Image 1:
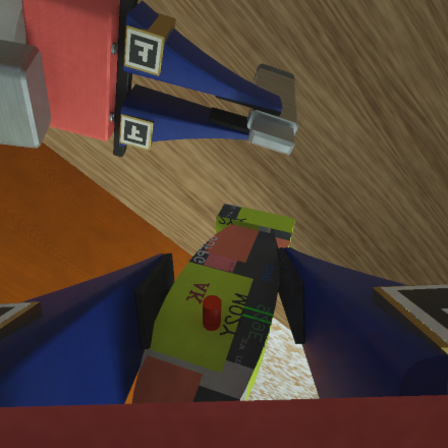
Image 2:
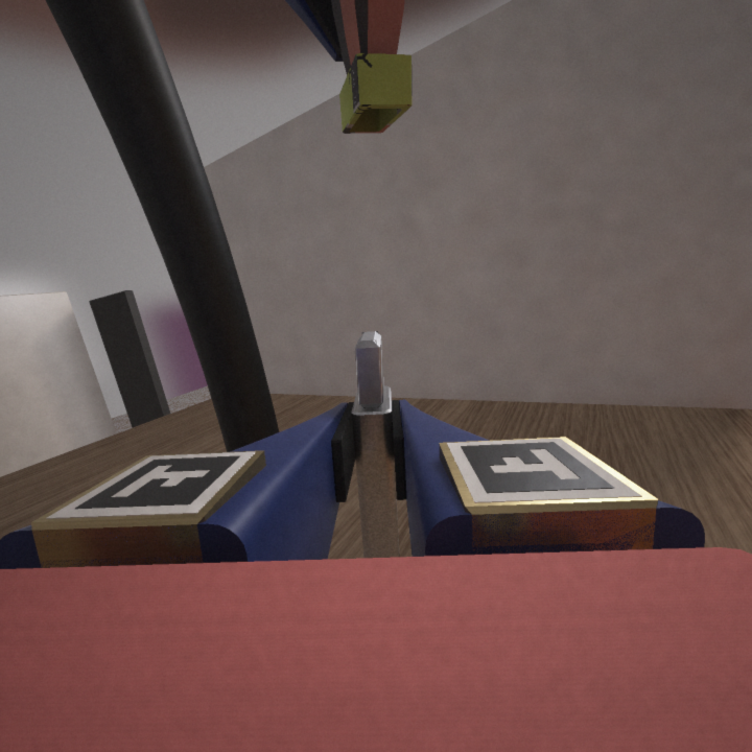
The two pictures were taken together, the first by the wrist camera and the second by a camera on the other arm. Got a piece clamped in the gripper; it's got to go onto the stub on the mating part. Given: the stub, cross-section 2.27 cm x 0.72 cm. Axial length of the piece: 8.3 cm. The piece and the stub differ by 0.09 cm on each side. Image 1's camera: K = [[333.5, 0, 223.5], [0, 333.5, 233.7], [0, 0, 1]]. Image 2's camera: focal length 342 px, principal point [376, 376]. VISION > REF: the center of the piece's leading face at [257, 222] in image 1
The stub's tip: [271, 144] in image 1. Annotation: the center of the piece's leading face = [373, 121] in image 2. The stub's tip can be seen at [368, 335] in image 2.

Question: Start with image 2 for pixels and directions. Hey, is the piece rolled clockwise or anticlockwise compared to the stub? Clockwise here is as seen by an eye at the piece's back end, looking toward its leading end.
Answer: Anticlockwise
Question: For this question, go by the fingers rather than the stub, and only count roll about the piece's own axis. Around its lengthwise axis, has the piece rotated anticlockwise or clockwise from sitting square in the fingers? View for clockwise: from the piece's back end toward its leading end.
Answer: Clockwise
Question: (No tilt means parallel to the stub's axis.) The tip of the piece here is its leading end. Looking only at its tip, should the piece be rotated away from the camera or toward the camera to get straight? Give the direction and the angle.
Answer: Toward the camera, 11°
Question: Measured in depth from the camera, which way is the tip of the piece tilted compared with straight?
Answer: Away from the camera
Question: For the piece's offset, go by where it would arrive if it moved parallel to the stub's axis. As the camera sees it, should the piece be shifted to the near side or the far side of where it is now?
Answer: the far side
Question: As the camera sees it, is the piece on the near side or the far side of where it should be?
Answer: the near side
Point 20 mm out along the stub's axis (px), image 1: [270, 165]
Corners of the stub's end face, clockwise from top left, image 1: [253, 133], [292, 146], [288, 155], [249, 142]
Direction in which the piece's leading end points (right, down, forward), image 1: [0.31, -0.62, 0.72]
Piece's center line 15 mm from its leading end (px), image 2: [369, 45]
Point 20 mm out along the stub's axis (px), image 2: [364, 267]
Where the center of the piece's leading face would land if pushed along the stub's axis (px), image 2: [384, 335]
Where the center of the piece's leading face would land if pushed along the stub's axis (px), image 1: [263, 151]
